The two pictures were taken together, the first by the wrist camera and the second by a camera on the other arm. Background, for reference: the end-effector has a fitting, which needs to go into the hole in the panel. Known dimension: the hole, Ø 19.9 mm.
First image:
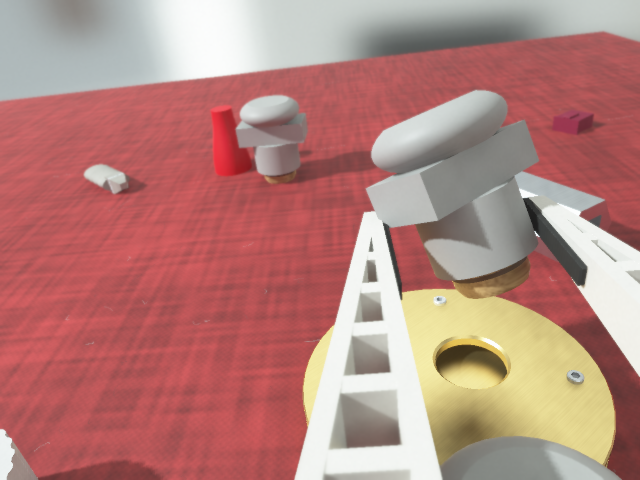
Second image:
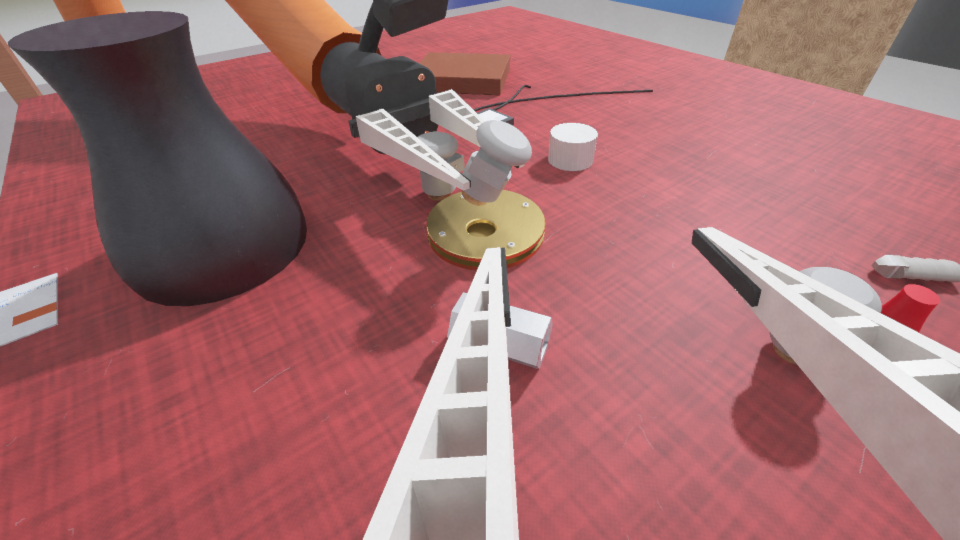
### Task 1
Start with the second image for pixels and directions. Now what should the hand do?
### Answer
Tilt the fitting's rear end 26 degrees to the left and 6 degrees further from the camera, pivoting on its tip. Move the fitting 4.0 mm to the right and 2.9 mm further from the camera. Then push it straight in.
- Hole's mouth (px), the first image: x=471, y=360
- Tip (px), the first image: x=494, y=283
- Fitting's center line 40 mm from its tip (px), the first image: x=438, y=137
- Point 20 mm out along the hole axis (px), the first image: x=474, y=304
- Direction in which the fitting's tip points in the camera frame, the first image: [0.40, 0.91, 0.14]
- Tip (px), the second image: x=474, y=196
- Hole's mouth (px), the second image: x=481, y=227
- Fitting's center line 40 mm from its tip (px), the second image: x=503, y=144
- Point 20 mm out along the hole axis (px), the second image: x=480, y=202
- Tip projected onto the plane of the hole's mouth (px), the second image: x=475, y=230
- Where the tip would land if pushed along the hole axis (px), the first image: x=488, y=358
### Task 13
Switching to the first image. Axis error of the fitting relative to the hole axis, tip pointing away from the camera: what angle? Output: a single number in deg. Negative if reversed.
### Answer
-14
